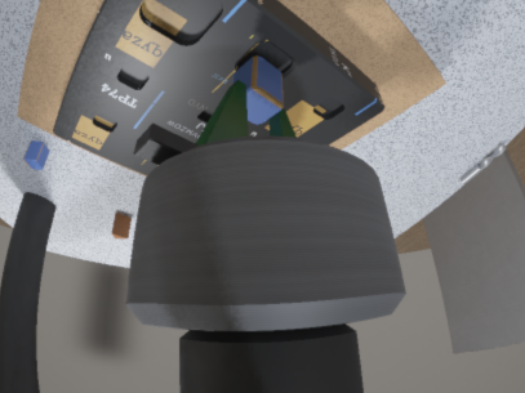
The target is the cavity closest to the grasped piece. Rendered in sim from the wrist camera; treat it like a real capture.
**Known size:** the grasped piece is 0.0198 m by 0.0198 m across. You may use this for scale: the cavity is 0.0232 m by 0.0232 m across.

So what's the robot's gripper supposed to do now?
Swing the grasped piece's back end 2.5° to the right and 2.1° away from the viewer, pivoting on its leading end. Move the grasped piece 3.8 mm to the right and 4.2 mm toward the viewer. Then push it straight in.
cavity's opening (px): (265, 66)
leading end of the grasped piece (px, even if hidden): (257, 74)
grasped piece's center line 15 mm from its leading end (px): (257, 94)
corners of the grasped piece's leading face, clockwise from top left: (232, 75), (256, 54), (283, 74), (258, 93)
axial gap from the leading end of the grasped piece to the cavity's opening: 1.6 mm
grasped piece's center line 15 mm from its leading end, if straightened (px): (258, 95)
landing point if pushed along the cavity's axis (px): (257, 72)
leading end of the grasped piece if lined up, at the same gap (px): (265, 68)
